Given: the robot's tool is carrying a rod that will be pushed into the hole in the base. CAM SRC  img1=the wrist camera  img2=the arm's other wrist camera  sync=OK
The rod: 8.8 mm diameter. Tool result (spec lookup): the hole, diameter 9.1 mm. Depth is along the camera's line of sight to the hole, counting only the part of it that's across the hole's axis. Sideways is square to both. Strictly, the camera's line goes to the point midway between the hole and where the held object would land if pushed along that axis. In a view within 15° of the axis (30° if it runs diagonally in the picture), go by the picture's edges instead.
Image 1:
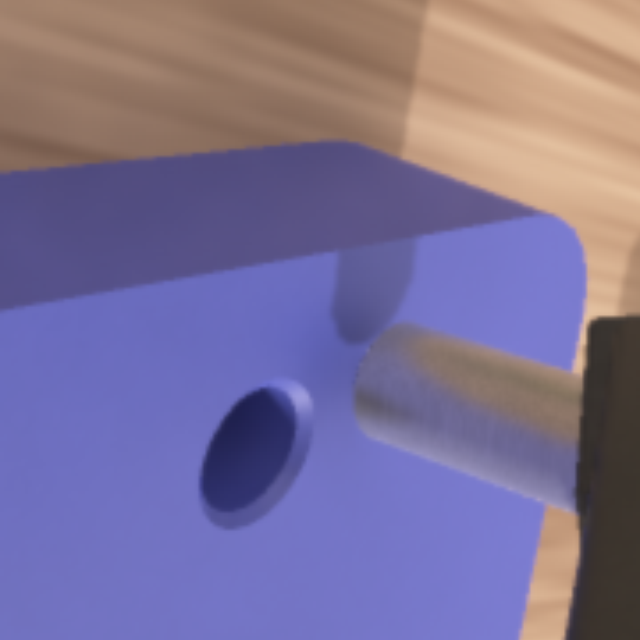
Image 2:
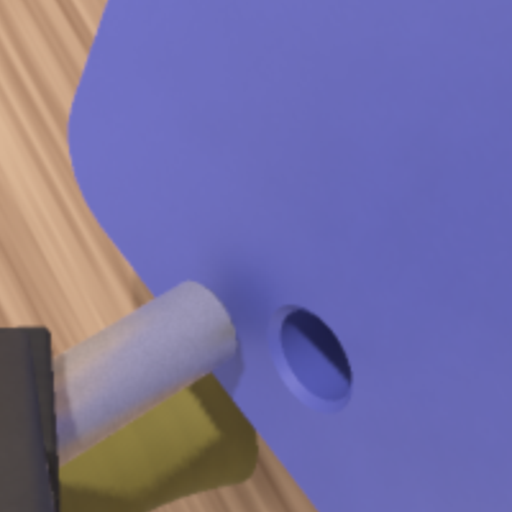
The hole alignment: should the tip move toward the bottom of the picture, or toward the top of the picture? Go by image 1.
Down
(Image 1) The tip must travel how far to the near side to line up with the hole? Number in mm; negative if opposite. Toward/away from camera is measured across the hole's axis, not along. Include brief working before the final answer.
Image 1: tip at (388, 378), hole at (258, 453)
Image 2: tip at (211, 317), hole at (308, 359)
Let g be the gap along the axis, d the offset away from image 1's camera, and s the offset downward in image 1
s ≈ -8.6 mm
In image 1 it looks 5.8 mm out along the axis: 0.79 g + 0.61 d + 0.03 s = 5.8
In image 2 it looks -7.9 mm across the axis (down is positive): -0.98 d + 0.18 s = -7.9
Solving: g = 2.7 mm, d = 6.5 mm
Final answer: 6.5
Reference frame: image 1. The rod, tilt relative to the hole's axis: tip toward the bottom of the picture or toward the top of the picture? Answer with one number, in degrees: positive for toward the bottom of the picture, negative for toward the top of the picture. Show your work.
Tip at (388, 378)
10 mm back along its center line: (490, 413)
If it were straight, that would be at (492, 425)
The difference has a component of 10.0 px toward the top of the picture
At about 14.61 px/mm, that's 10.0 / 14.61 = 0.7 mm
Its back end leans asin(0.7 / 10) = 4° that way, so its tip points toward the bottom of the picture
Final answer: 4
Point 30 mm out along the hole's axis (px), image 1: (598, 629)
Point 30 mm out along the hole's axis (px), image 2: (56, 493)
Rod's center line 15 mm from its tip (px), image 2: (95, 387)
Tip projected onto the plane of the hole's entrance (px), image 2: (230, 308)
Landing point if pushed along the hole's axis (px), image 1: (362, 365)
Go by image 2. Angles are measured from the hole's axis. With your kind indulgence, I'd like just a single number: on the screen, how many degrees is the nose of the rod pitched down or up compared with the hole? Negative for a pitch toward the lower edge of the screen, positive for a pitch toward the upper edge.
+4°
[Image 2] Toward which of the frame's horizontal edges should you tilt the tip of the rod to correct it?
Toward the bottom edge
